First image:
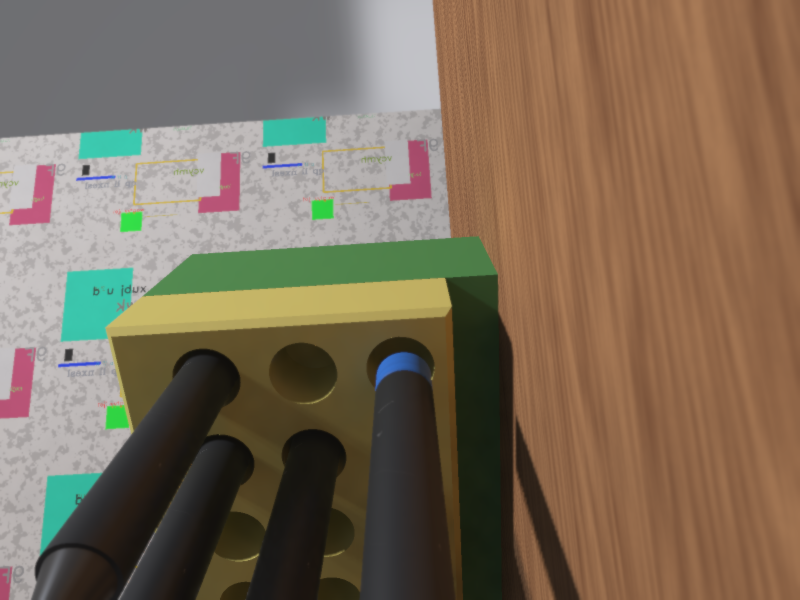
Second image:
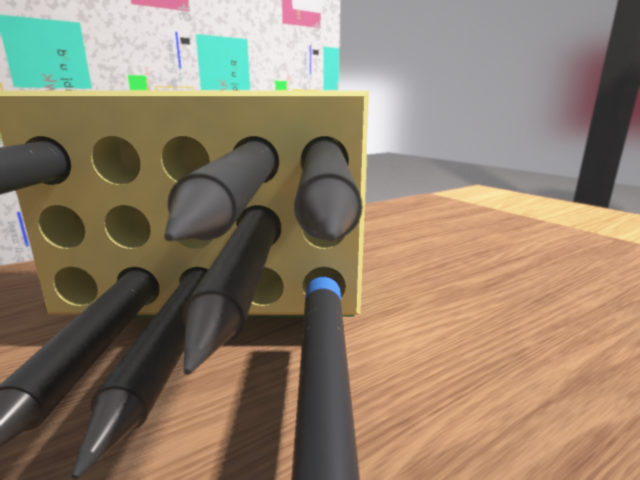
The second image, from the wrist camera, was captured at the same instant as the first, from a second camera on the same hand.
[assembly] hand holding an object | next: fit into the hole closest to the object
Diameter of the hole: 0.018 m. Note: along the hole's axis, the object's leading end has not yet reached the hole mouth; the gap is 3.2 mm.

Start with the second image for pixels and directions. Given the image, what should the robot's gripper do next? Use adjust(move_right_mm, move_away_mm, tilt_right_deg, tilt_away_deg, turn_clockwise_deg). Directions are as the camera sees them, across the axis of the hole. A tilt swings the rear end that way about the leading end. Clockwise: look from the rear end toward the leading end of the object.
adjust(0.6, -0.8, 0, 0, 0)
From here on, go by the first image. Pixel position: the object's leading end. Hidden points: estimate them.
(403, 375)
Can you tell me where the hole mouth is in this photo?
(400, 368)
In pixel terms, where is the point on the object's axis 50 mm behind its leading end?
(406, 502)
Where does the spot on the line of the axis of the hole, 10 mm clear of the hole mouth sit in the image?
(400, 386)
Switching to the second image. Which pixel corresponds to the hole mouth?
(324, 286)
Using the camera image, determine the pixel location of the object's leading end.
(322, 291)
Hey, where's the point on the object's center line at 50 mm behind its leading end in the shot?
(323, 372)
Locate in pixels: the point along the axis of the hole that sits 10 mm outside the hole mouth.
(324, 298)
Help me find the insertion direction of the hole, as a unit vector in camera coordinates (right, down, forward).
[0.00, -0.33, 0.94]
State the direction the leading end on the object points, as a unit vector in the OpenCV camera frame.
[0.00, -0.33, 0.94]
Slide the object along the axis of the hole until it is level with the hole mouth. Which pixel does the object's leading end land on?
(322, 288)
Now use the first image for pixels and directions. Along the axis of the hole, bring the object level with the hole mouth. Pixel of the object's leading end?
(403, 370)
